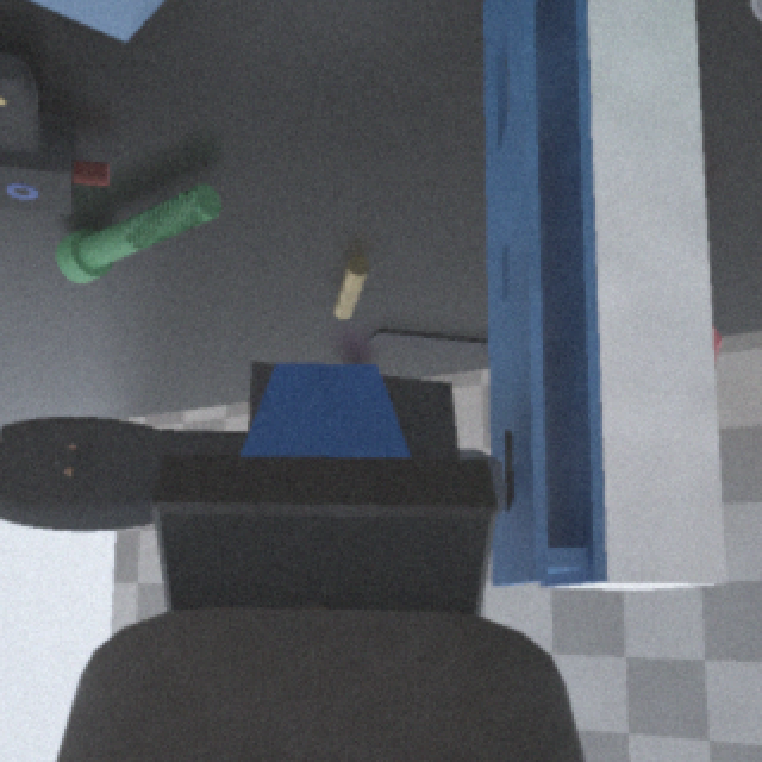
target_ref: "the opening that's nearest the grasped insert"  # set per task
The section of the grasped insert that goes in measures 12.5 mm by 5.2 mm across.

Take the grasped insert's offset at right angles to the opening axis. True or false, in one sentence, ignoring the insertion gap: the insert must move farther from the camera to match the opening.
True, it must move farther from the camera.
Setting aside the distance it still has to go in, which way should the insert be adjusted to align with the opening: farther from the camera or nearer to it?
Farther
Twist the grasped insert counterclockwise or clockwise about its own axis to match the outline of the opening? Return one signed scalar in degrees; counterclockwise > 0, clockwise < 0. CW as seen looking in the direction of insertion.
-19.8
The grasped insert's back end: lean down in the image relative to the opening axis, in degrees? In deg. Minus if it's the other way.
-0.7
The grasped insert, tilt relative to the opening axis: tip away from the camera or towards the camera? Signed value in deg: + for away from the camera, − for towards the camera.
5.6
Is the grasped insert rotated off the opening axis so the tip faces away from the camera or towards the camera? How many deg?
away, 5.6 degrees
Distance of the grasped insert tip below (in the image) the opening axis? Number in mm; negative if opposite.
2.4
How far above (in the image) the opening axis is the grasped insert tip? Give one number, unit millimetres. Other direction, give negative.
-2.4
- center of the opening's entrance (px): (509, 468)
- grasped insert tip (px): (501, 484)
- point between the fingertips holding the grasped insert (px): (325, 458)
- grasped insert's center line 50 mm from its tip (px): (179, 476)
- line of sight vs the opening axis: 78.5 degrees
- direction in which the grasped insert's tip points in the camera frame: [0.99, 0.03, 0.10]
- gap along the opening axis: 2.2 mm
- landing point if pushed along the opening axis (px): (515, 484)
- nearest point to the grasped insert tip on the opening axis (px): (495, 468)
